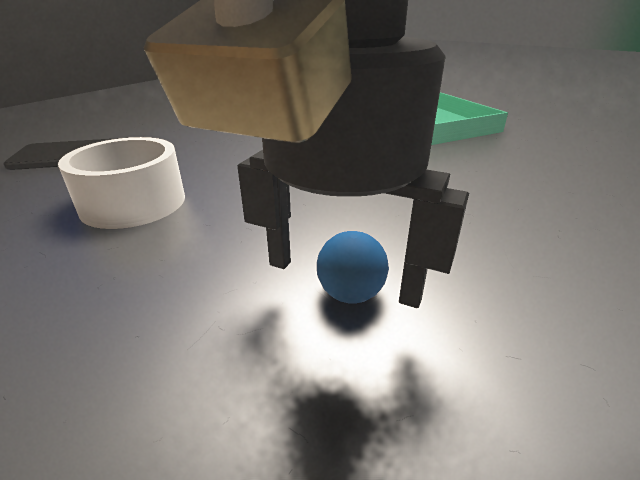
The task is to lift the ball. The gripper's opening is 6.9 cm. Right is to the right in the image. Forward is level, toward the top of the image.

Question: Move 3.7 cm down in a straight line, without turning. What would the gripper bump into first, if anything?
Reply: The table
